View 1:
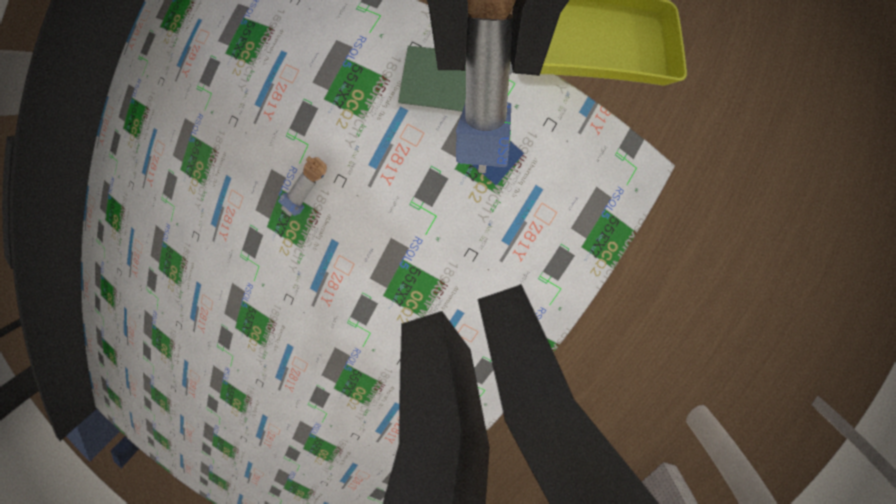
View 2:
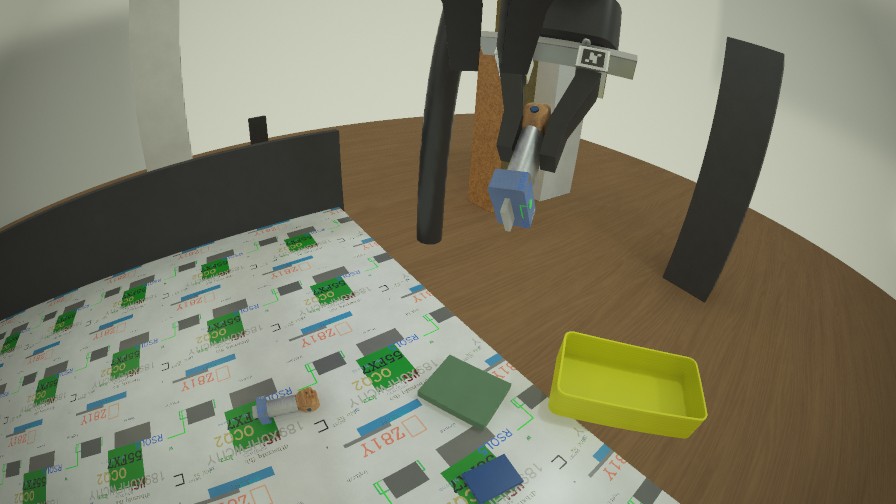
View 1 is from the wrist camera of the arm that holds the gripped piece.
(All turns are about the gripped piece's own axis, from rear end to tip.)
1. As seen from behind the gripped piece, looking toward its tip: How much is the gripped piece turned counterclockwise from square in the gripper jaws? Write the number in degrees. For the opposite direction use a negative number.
-8

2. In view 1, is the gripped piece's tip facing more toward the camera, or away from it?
Away

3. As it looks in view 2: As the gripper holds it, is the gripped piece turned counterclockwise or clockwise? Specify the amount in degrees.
Counterclockwise, 8 degrees

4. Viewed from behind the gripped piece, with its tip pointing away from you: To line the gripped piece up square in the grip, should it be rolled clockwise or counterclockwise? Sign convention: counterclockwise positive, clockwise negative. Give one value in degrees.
+8

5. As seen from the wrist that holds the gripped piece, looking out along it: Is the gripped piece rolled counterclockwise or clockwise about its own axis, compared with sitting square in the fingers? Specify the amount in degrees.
Clockwise, 8 degrees
